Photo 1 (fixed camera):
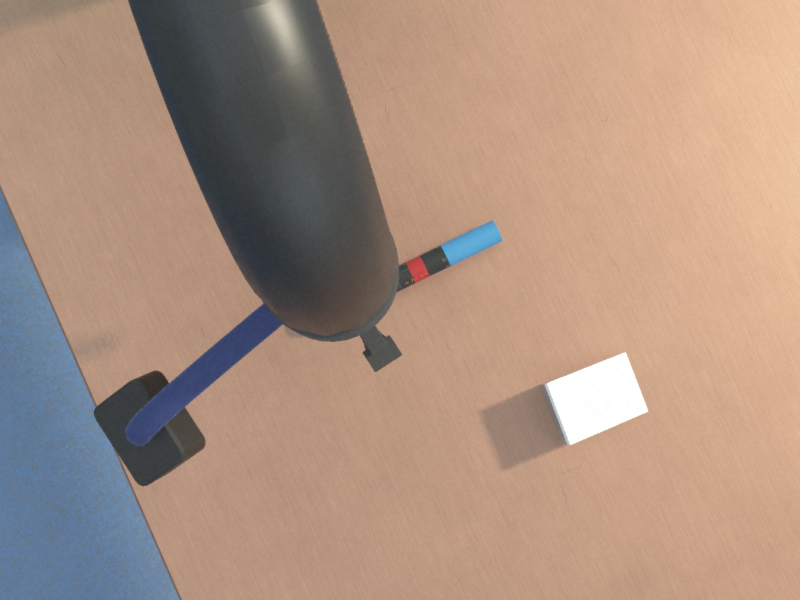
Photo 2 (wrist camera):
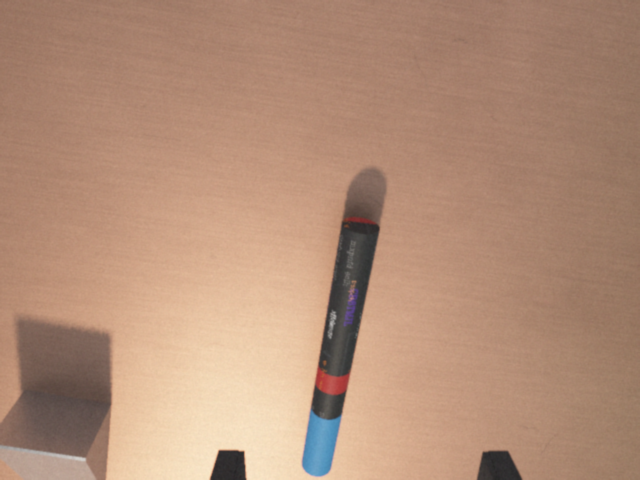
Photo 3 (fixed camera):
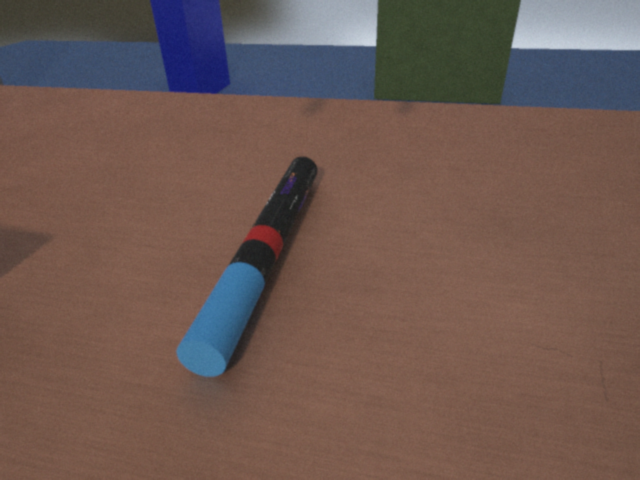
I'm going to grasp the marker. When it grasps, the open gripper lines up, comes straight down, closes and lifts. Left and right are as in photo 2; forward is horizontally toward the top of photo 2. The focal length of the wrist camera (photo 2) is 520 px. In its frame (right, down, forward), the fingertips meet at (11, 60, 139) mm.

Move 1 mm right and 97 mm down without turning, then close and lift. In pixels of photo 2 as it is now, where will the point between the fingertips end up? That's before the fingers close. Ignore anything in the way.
(347, 280)

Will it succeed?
Yes
